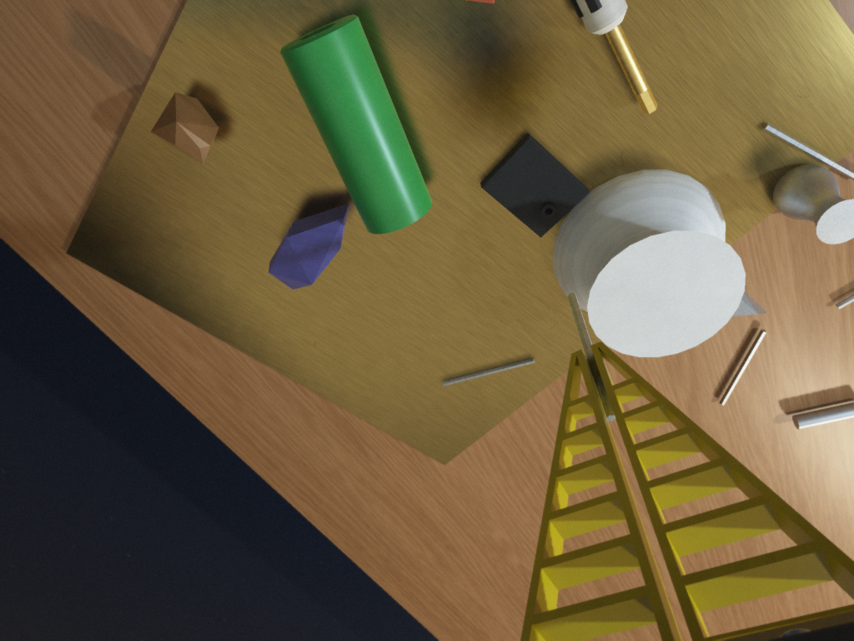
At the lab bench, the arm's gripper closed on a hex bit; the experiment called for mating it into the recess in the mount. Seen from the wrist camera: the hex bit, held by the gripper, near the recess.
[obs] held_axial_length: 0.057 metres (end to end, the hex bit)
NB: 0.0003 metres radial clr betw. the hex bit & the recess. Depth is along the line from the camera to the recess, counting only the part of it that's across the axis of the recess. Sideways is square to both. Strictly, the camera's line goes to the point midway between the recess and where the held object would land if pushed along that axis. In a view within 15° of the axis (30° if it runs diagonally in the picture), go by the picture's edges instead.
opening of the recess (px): (548, 211)
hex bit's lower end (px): (571, 295)
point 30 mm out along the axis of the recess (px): (559, 241)
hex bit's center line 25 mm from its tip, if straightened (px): (585, 337)
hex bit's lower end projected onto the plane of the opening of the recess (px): (543, 211)

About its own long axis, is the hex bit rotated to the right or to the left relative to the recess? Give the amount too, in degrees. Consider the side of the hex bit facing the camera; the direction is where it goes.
Unclear from this view: probably between 1° right and 40° right. A closer look or another angle would help.

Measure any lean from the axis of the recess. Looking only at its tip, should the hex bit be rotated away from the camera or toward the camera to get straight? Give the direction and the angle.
Away from the camera, 6°
